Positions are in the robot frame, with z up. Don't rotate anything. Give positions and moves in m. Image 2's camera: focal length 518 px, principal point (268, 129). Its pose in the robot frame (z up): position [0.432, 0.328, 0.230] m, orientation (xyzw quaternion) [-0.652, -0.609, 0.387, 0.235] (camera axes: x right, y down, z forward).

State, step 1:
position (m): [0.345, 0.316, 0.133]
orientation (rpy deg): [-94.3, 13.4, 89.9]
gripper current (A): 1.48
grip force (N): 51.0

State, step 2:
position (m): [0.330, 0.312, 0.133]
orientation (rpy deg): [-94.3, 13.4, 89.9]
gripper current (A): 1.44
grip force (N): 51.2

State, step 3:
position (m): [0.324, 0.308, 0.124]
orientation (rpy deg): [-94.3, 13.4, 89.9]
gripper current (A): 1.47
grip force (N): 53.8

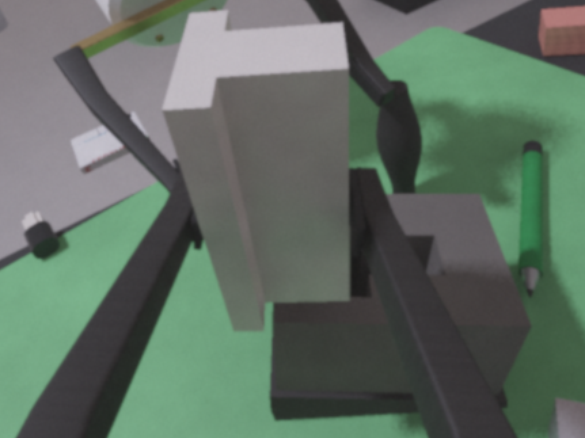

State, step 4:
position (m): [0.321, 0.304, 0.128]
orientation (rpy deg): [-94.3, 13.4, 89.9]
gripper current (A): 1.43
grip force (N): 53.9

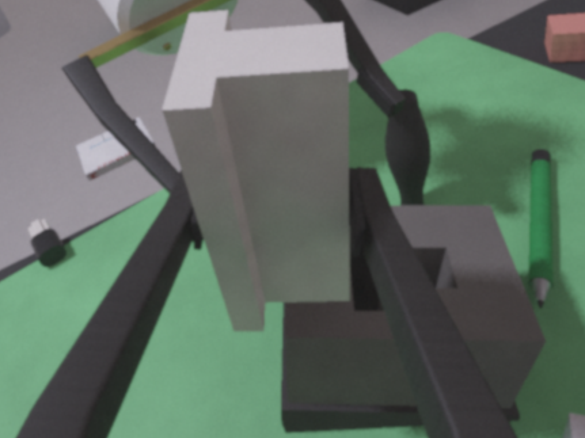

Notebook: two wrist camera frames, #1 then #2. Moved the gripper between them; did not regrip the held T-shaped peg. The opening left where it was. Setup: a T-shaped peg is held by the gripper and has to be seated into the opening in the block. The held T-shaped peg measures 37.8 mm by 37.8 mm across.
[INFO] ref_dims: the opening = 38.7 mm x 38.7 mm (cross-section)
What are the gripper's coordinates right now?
[0.321, 0.304, 0.128]
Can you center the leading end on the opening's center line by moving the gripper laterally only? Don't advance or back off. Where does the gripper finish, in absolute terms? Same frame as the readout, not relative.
[0.305, 0.345, 0.121]
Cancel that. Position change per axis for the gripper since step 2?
[-0.009, -0.008, -0.005]
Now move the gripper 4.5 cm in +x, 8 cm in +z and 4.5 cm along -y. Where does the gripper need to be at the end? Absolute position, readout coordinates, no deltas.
[0.366, 0.259, 0.208]
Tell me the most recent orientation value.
[-94.3, 13.4, 89.9]
